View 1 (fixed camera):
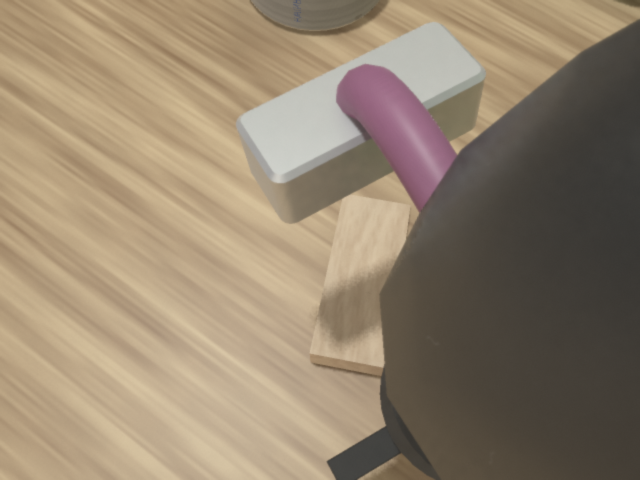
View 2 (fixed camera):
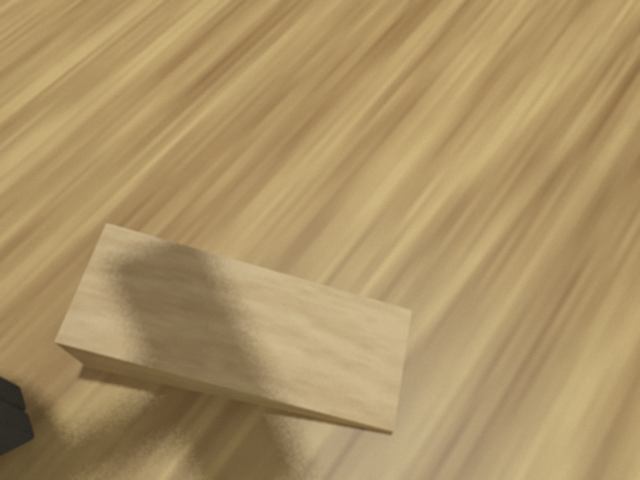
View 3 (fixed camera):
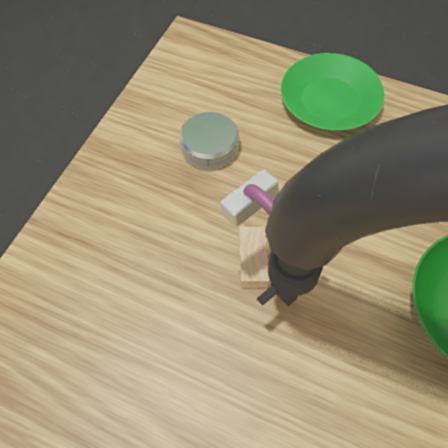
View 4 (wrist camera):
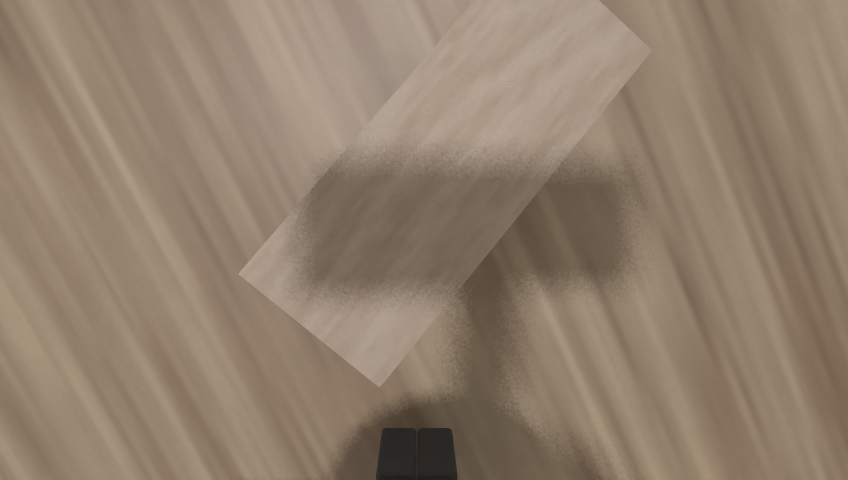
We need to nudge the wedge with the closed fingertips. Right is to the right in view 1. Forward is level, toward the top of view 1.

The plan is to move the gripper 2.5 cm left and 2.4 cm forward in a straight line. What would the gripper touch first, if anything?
The wedge
